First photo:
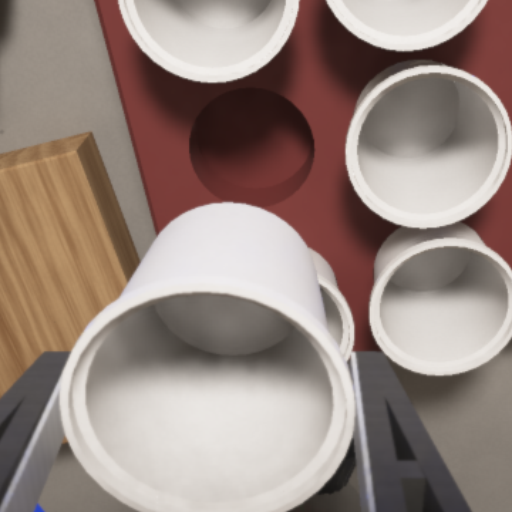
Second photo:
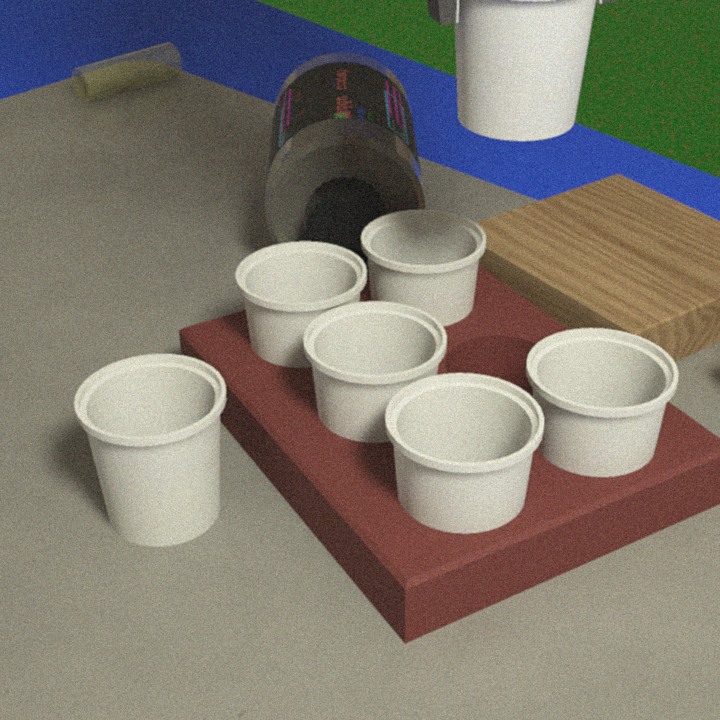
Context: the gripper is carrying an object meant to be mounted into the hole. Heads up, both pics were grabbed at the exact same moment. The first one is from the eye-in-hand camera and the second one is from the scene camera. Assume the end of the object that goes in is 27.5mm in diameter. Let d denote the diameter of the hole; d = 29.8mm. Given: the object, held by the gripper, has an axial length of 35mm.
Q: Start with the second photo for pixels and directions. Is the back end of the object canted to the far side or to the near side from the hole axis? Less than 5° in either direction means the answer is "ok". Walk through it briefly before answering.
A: If it were straight, the object would be seen about 68° from end-on
It's seen about 68° from end-on
Its back end leans 68 - 68 = 0°
=> ok

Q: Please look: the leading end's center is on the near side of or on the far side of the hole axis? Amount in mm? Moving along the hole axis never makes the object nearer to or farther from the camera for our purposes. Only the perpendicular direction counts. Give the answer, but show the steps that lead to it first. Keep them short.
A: The second photo: leading end at [516, 117], hole at [500, 364]
The first photo: leading end at [230, 283], hole at [251, 149]
Let g be the gap along the axis, d the offset away from the second photo's camera, and s the offset to the right in the second photo
s ≈ 0.1 mm
In the second photo it looks 58.6 mm out along the axis: 0.84 g + 0.54 d = 58.6
In the first photo it looks 21.3 mm out along the axis: 0.31 g + 0.9 d - 0.29 s = 21.3
Solving: g = 70.0 mm, d = -0.4 mm
=> near side, 0.4 mm
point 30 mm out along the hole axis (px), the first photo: [244, 195]
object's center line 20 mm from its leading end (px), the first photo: [219, 349]
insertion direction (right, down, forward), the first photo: [-0.02, -0.43, 0.90]
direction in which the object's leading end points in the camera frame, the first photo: [-0.01, -0.42, 0.91]
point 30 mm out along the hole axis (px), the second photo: [506, 266]
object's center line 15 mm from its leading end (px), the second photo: [520, 56]
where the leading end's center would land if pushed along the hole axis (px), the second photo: [501, 364]
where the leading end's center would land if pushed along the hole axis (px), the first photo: [251, 148]
